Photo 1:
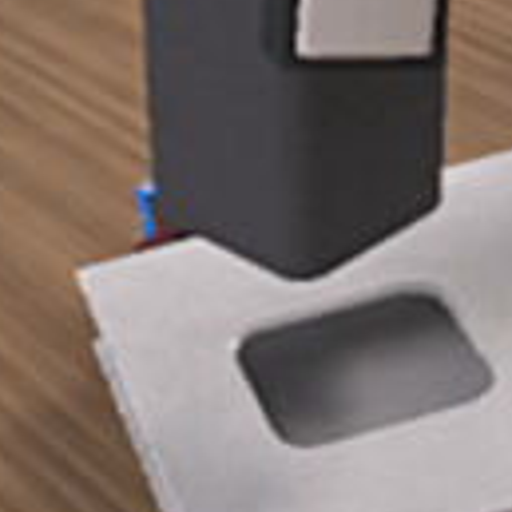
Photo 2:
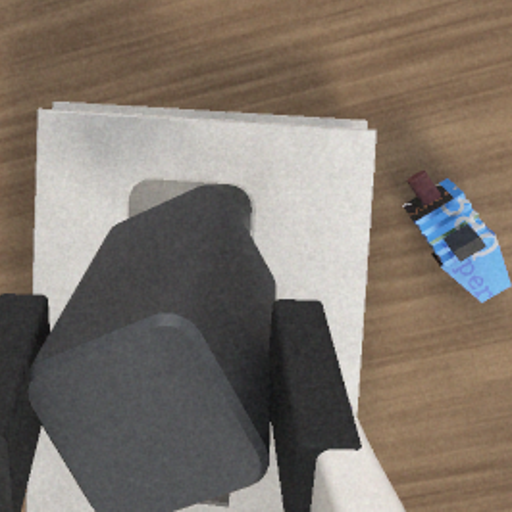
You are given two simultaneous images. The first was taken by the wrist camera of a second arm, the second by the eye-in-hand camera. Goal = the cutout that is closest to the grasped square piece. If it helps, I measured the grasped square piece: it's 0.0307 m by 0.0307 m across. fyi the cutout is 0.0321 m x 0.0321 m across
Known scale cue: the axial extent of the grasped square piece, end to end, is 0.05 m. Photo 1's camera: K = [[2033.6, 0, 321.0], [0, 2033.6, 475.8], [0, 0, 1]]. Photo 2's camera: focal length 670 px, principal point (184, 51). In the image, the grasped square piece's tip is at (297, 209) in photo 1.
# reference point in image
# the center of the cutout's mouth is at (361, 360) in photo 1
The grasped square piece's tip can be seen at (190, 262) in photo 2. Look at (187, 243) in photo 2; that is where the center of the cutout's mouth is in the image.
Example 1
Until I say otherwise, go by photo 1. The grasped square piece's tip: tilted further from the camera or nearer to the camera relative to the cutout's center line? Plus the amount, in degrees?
1.1 degrees further
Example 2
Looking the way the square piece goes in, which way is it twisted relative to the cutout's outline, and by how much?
Counterclockwise, 30.5°
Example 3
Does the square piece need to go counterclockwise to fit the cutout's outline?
No
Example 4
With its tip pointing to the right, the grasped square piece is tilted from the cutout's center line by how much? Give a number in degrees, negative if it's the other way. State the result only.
-7.7
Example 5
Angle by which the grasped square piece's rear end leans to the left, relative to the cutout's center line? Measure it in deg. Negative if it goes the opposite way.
-7.7
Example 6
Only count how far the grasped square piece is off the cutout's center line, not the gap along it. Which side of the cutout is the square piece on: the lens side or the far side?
the far side
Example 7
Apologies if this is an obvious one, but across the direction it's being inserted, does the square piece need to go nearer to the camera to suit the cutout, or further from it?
nearer
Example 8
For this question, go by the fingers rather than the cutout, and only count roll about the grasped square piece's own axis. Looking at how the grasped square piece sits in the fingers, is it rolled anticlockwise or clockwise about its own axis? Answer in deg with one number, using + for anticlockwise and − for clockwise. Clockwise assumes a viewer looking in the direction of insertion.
30.0
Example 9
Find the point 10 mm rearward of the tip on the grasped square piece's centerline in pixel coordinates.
(297, 143)
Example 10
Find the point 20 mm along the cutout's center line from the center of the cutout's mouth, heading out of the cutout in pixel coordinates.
(342, 238)
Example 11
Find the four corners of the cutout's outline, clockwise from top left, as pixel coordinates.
(224, 334), (429, 276), (508, 387), (285, 453)
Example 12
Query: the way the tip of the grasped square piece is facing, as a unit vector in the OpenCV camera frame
[0.00, 0.79, 0.61]
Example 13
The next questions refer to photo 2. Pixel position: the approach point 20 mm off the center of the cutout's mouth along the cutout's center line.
(179, 274)
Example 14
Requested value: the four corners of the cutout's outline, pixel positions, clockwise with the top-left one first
(128, 178), (253, 187), (246, 308), (124, 297)
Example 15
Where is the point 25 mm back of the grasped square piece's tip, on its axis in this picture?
(171, 329)
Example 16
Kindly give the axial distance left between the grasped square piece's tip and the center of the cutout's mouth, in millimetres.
24.6
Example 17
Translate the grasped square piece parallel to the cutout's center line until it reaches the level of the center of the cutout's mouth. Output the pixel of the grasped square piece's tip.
(199, 225)
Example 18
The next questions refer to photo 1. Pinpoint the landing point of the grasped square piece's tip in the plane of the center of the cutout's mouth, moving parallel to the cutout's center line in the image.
(322, 359)
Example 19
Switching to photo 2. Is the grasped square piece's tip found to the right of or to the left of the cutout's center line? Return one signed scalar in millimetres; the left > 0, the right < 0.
-1.9
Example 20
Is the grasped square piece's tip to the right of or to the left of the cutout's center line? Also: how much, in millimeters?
1.9 mm right
